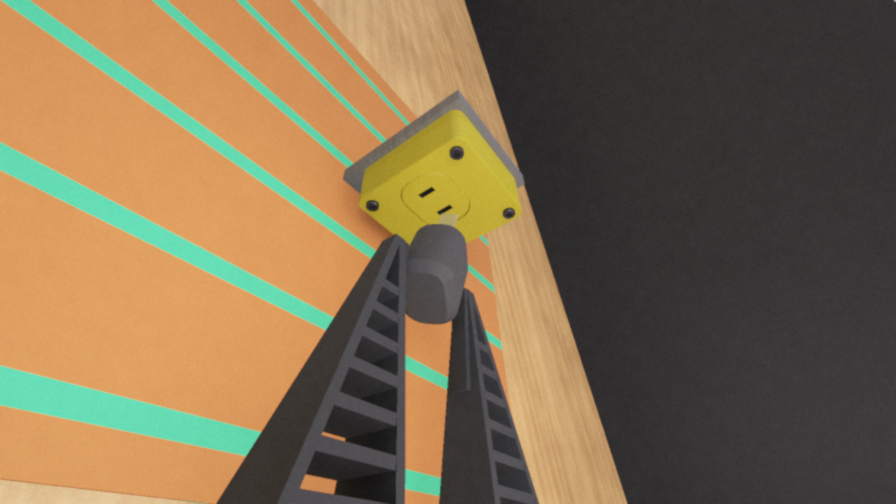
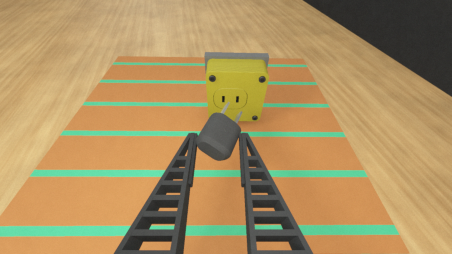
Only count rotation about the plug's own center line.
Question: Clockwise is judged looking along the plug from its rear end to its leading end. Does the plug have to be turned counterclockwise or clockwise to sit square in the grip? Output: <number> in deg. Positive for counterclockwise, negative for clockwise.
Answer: +31.1
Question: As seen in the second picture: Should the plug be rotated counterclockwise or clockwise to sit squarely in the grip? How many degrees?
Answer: 31.1° counterclockwise
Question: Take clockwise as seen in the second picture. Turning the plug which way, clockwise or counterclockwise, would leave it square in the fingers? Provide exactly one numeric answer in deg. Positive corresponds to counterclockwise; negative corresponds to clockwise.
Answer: +31.1
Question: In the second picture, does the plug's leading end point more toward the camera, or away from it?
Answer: away
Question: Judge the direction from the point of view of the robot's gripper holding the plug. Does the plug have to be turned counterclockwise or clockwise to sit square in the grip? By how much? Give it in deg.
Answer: 31.1° counterclockwise
